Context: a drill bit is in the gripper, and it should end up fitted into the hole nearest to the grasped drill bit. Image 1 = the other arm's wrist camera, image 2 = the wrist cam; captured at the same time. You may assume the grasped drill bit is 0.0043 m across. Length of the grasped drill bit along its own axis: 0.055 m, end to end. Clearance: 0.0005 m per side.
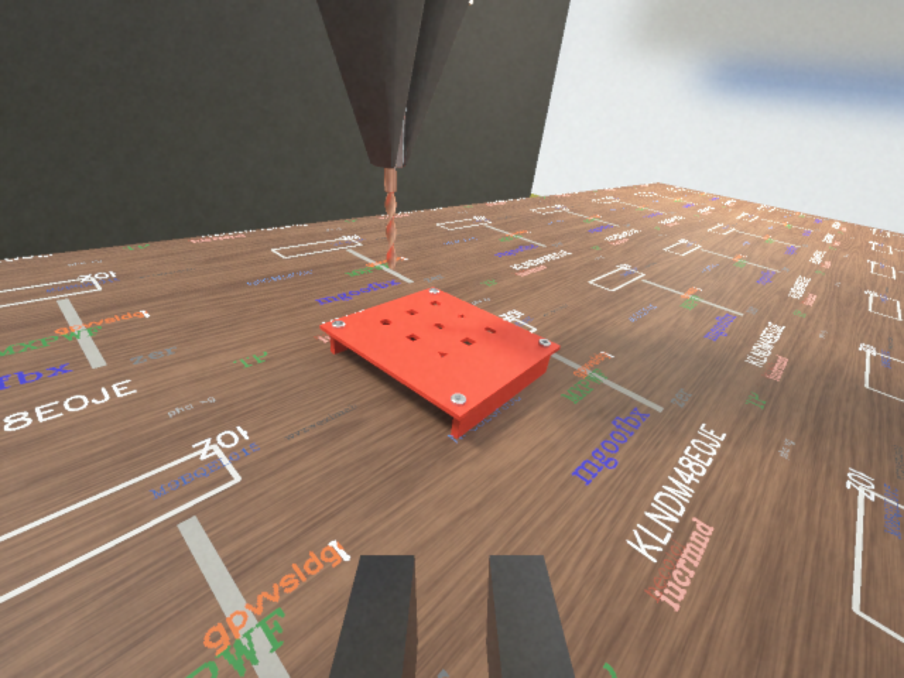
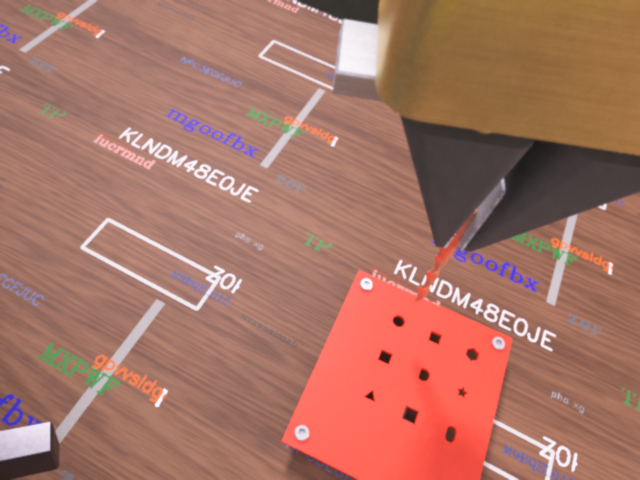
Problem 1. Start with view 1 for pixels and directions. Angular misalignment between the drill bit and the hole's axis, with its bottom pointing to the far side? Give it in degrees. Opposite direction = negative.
-1
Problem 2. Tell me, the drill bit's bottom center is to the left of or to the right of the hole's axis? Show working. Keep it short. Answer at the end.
Bottom at [391, 267], hole at [385, 322]
Gap along the axis ≈ 26.0 mm
Pushed straight in, it lands at [388, 322]
Its miss has a component of 2.9 px right
Scale that way ≈ 2.25 px/mm
Offset = 2.9 / 2.25 = 1.3 mm
Answer: right
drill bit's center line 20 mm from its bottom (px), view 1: [390, 219]
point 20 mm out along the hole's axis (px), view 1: [387, 280]
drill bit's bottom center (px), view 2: [418, 298]
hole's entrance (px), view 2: [398, 321]
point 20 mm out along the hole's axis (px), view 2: [411, 301]
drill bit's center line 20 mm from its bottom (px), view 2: [434, 271]
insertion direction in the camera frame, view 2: [-0.12, 0.51, 0.85]
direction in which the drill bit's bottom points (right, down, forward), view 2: [-0.11, 0.56, 0.82]
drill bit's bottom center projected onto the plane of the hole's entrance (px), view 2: [400, 323]
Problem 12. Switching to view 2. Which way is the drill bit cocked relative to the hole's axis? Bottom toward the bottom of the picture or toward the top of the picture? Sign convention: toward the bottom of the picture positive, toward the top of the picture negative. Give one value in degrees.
3
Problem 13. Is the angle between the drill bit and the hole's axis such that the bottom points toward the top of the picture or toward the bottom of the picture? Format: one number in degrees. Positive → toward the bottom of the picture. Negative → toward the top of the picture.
3
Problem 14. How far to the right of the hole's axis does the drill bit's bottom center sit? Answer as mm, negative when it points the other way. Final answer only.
0.6
